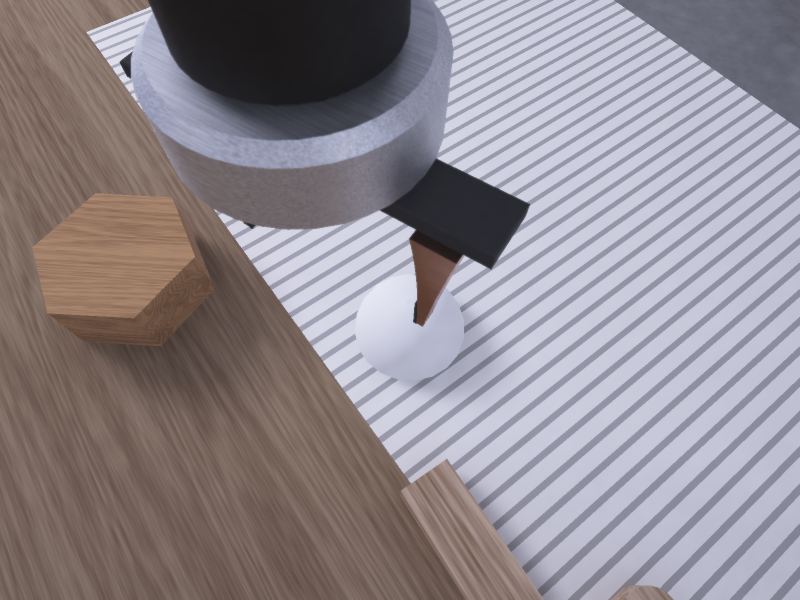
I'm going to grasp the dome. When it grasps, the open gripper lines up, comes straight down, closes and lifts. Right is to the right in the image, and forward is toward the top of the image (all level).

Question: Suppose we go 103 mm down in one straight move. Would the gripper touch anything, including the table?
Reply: Yes.
